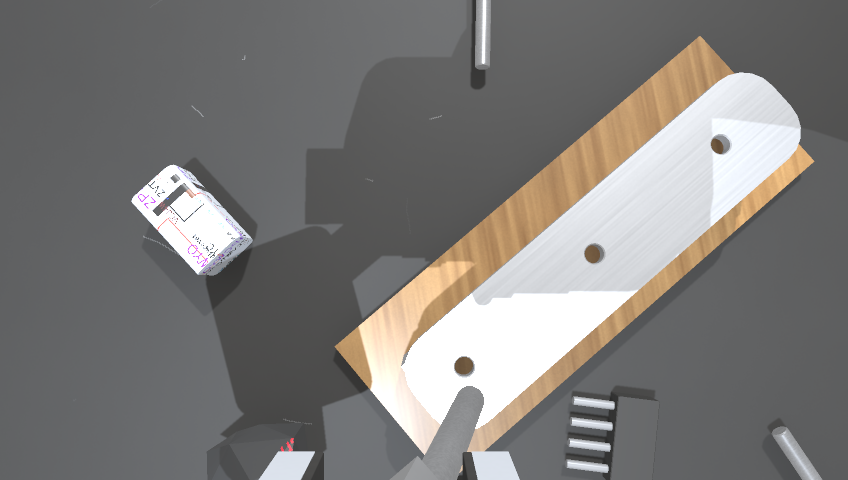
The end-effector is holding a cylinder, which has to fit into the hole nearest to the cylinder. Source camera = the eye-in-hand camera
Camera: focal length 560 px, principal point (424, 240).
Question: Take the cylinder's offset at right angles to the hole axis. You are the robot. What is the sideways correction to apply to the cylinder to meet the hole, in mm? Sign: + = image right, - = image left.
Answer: +3.3 mm

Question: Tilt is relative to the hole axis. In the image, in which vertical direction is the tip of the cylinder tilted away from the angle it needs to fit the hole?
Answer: Up

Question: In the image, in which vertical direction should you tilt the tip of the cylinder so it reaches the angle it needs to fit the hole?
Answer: Down

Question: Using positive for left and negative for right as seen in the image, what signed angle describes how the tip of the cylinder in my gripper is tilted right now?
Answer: -13°

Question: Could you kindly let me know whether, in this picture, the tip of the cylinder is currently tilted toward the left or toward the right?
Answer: The tip is tilted toward the right.

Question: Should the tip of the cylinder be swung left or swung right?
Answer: It should be swung left.

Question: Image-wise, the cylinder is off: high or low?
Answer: High

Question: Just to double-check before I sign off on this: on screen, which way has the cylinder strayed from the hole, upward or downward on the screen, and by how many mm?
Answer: Upward, 2.6 mm

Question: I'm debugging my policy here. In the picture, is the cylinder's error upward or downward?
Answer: Upward
